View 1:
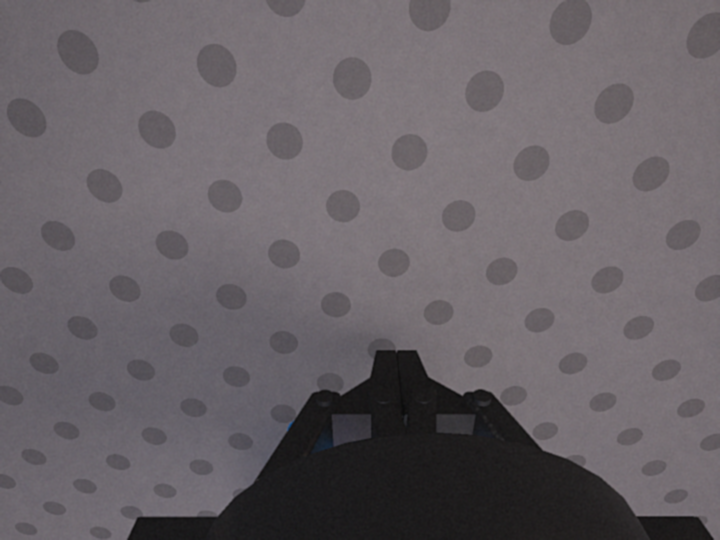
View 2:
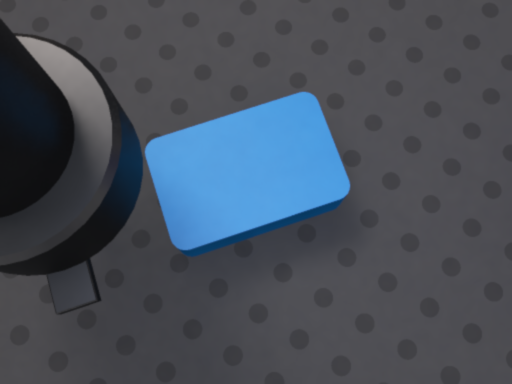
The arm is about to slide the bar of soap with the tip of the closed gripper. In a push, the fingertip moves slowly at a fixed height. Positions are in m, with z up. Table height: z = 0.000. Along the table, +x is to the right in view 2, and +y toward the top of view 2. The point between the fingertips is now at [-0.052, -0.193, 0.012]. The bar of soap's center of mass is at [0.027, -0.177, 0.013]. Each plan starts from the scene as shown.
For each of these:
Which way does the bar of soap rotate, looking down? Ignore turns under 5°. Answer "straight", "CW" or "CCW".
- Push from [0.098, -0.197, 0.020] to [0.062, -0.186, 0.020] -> straight
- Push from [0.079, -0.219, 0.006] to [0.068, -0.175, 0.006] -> CCW
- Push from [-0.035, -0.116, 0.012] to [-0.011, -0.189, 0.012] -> CCW
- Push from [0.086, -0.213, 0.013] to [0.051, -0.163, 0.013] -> CCW
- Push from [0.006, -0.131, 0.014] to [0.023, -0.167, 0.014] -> straight
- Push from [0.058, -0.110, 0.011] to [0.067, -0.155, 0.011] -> CW
